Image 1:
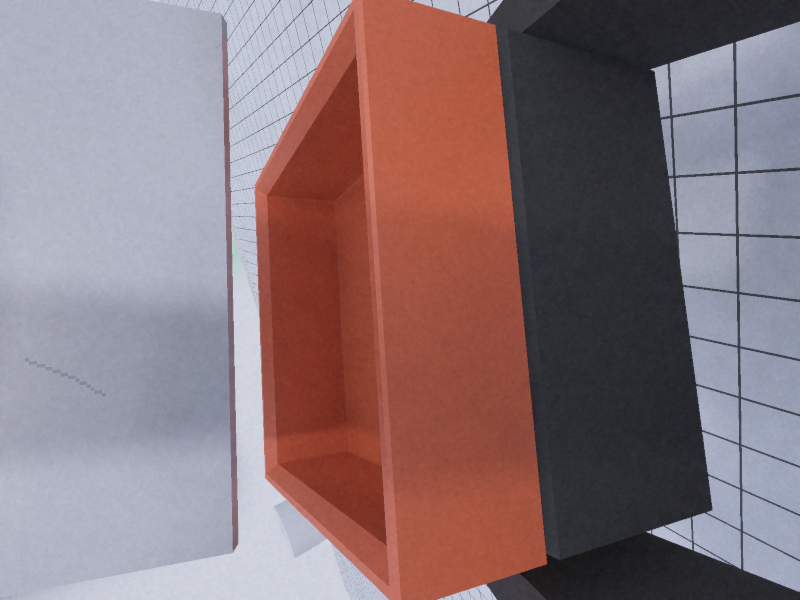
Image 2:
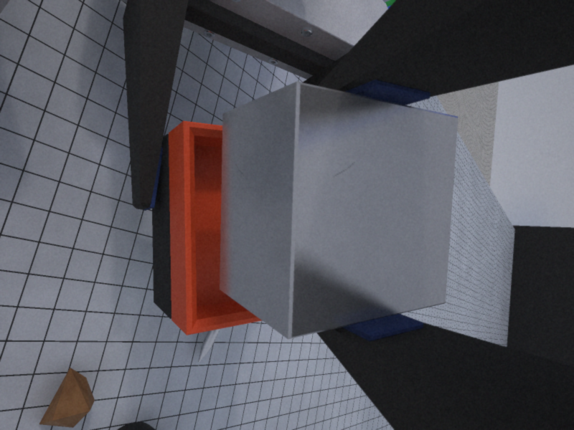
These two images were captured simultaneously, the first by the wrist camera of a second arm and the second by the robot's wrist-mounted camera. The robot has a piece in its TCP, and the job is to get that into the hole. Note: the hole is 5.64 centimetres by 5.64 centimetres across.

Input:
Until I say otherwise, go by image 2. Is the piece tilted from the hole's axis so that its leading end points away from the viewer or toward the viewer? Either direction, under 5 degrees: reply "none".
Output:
none
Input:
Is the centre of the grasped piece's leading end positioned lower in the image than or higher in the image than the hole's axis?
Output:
Higher
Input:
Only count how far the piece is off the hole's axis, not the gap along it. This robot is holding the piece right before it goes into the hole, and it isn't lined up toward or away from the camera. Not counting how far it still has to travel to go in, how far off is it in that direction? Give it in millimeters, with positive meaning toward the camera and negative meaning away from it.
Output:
+1.0 mm
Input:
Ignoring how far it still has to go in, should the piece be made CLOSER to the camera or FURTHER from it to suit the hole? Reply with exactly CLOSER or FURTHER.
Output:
FURTHER
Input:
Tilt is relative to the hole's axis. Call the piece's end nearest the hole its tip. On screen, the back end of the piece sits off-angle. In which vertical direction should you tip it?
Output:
Up
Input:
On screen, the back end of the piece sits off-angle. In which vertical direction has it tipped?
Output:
Down
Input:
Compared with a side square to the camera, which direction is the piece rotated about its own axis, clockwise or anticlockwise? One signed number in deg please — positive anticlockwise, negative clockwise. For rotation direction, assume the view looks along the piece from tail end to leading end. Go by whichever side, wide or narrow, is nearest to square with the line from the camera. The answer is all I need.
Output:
4.7
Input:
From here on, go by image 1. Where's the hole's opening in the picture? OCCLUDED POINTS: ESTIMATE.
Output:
(296, 311)
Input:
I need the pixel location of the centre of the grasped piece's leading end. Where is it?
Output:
(223, 300)
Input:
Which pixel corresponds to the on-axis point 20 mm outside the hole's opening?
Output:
(155, 314)
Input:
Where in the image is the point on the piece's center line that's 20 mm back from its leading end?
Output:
(47, 303)
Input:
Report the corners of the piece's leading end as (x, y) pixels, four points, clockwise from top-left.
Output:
(227, 23), (238, 543), (221, 453), (216, 188)
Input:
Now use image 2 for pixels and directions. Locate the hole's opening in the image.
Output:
(278, 225)
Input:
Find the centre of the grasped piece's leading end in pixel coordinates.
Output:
(294, 203)
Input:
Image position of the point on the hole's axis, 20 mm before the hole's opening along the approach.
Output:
(312, 226)
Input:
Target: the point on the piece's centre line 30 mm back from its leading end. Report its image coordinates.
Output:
(361, 210)
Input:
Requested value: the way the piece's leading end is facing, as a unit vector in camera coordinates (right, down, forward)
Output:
[-0.52, -0.08, 0.85]
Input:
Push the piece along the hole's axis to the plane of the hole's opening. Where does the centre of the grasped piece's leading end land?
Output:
(275, 204)
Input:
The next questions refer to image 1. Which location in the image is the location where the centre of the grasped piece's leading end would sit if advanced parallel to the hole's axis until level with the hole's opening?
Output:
(308, 299)
